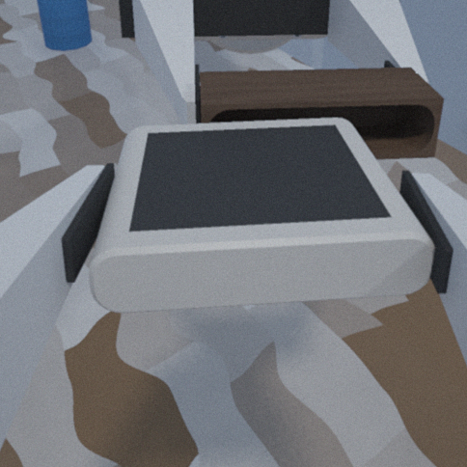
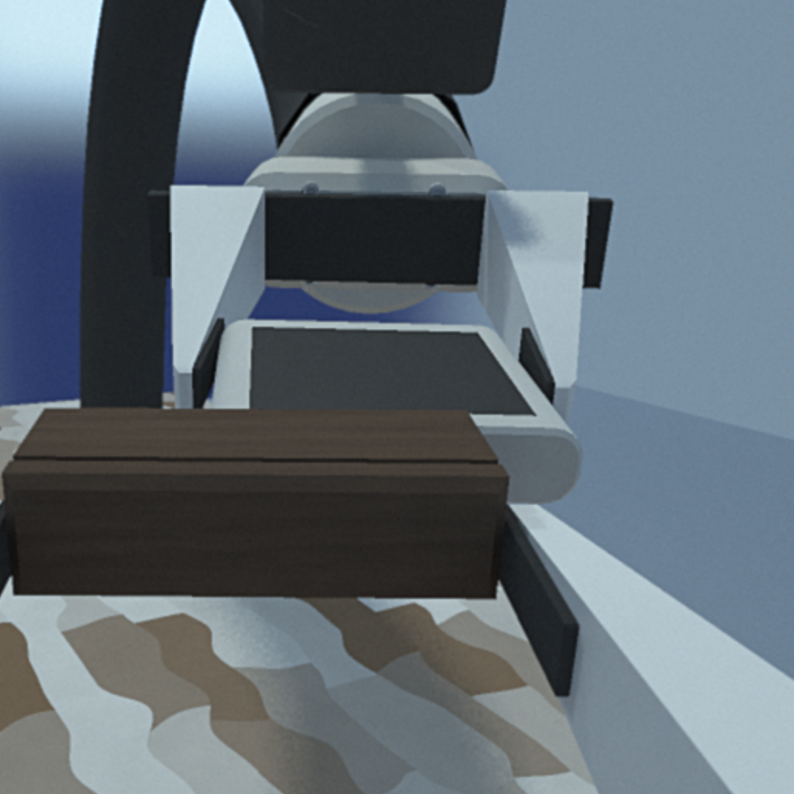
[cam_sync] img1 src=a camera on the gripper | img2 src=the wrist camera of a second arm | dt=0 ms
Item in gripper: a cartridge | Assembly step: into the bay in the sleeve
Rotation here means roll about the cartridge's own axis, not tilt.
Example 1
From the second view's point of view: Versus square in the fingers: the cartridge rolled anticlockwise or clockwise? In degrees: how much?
clockwise, 2°
